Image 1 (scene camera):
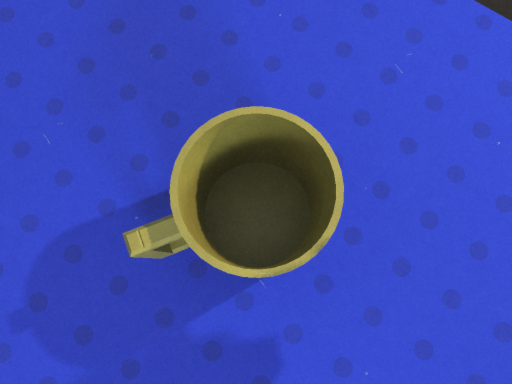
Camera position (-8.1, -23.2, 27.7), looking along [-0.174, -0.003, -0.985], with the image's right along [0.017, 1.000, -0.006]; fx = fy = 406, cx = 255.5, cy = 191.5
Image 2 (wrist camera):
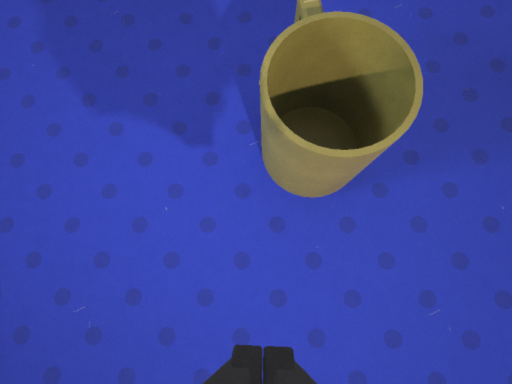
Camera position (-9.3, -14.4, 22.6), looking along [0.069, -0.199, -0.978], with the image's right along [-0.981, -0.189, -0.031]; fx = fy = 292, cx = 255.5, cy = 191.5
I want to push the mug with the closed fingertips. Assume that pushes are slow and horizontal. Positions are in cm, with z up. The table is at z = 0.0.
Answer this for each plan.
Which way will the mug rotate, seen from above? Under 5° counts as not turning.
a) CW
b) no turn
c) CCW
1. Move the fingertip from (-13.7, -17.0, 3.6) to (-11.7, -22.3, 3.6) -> b
